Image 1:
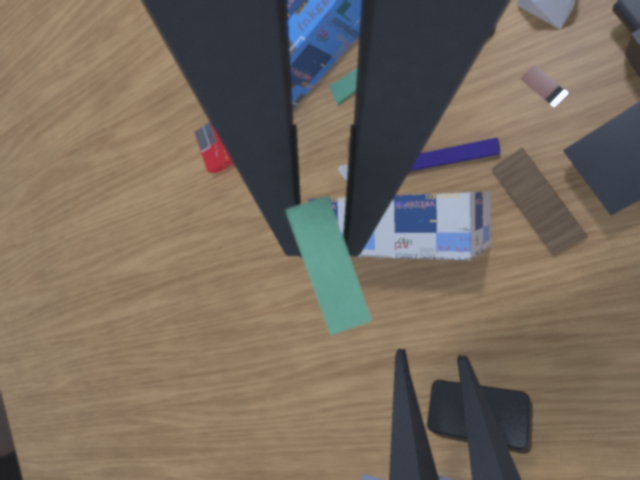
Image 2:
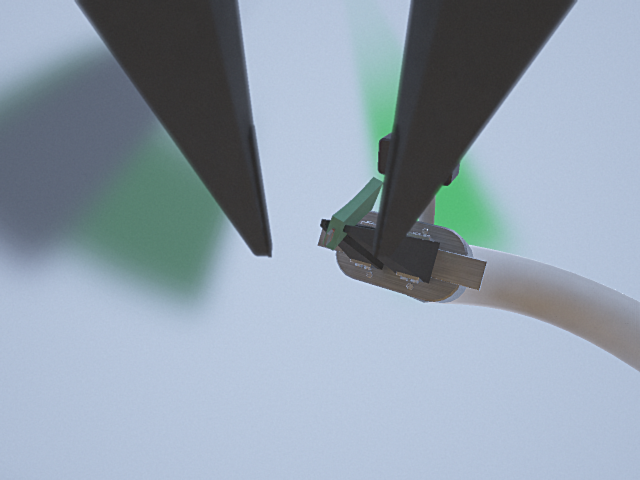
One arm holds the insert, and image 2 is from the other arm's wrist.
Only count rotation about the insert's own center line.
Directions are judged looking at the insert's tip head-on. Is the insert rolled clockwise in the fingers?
Yes
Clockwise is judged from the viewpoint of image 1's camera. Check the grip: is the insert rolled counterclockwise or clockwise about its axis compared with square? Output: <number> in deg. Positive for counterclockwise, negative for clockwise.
+19
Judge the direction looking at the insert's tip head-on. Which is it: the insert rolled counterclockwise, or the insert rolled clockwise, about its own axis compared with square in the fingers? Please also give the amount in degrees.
19 degrees clockwise
